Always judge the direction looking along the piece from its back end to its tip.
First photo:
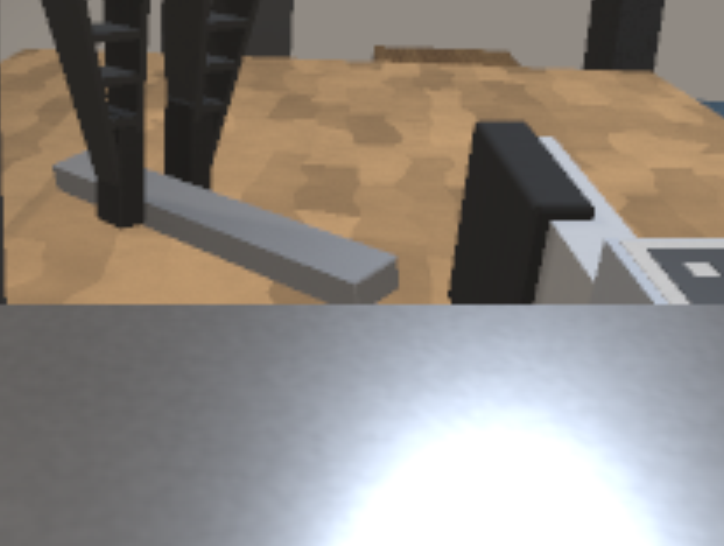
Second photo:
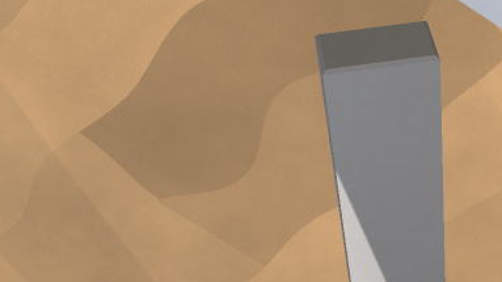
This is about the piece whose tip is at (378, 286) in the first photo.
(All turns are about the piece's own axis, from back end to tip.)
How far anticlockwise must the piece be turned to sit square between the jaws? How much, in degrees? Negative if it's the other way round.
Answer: 13
